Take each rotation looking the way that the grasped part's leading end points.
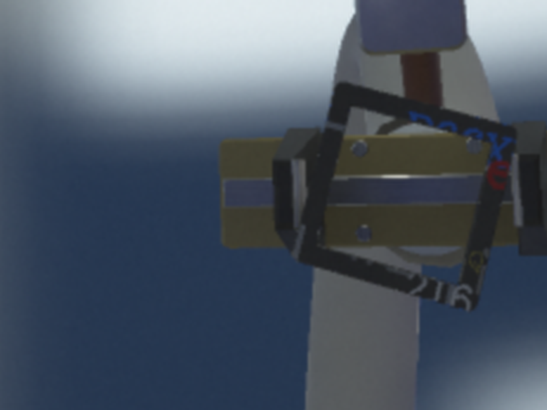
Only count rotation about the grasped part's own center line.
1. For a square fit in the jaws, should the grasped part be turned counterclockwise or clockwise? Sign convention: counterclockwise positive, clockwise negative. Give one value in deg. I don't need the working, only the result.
-17
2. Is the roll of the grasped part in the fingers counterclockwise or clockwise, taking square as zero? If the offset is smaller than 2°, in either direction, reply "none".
Counterclockwise
